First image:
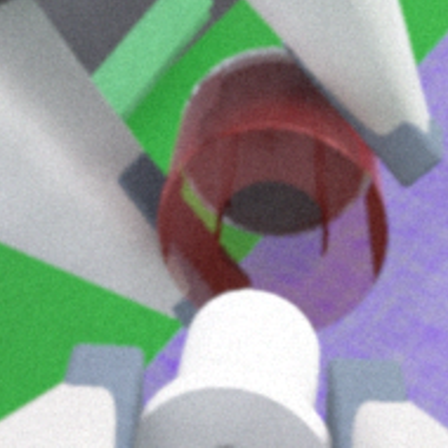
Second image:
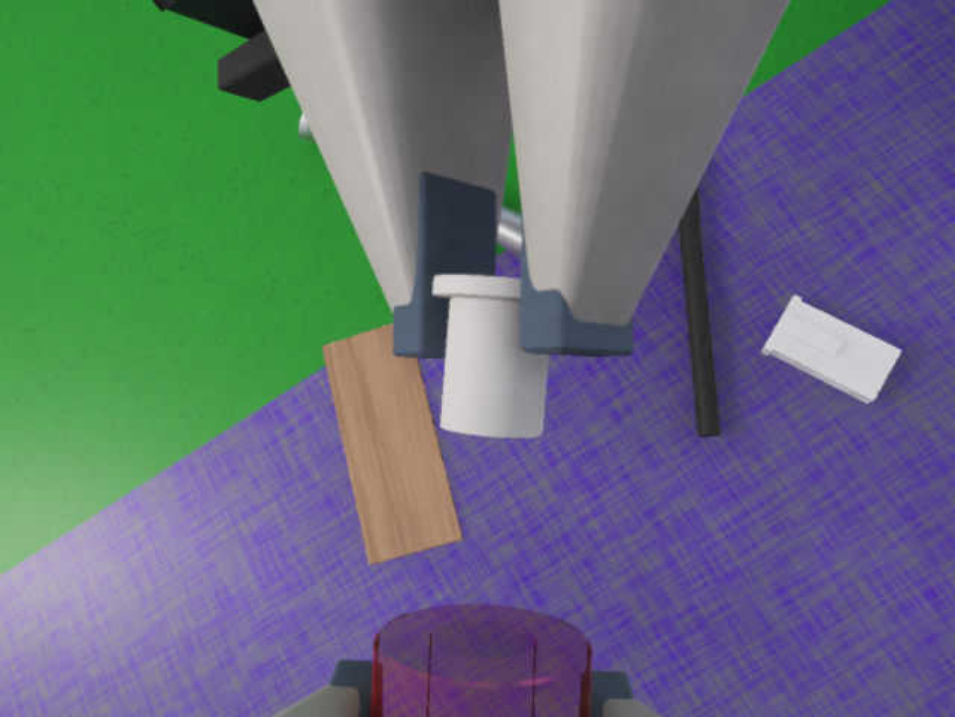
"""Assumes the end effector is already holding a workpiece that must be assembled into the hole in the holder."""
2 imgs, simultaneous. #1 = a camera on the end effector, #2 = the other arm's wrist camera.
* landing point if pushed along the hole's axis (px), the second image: (483, 642)
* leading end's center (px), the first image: (252, 352)
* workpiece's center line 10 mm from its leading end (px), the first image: (240, 422)
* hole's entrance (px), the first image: (271, 234)
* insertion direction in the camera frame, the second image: [-0.04, 1.00, -0.01]
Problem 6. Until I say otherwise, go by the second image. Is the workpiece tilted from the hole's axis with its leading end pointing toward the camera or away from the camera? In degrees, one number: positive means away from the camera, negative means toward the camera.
2
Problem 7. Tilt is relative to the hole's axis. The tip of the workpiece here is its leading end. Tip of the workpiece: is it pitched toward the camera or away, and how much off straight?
Away, 2°
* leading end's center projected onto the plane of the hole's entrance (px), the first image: (261, 223)
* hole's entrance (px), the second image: (483, 637)
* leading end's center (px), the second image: (491, 429)
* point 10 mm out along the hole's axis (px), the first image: (269, 280)
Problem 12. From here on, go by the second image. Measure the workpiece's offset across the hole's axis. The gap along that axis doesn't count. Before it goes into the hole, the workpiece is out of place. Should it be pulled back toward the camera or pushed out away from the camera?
Pushed out
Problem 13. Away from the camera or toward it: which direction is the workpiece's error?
Toward the camera.
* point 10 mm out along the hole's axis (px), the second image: (486, 553)
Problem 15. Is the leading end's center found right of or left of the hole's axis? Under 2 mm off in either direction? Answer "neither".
neither
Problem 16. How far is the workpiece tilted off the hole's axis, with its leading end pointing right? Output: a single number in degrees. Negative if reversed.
-3
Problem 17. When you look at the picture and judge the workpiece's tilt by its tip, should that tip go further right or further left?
The tip should go further right.
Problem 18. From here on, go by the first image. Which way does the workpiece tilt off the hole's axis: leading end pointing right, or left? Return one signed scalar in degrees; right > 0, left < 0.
3
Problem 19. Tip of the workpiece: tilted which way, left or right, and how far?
3° to the right
